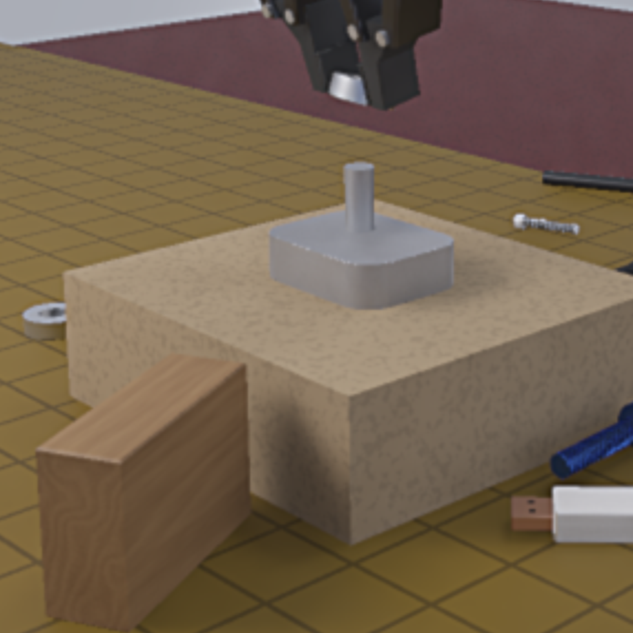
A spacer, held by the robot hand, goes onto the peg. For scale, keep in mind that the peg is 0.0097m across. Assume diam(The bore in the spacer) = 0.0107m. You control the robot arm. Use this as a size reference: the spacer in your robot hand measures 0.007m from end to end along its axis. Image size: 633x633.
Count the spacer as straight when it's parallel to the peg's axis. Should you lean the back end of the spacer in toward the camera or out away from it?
toward
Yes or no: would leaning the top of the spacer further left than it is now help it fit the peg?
yes
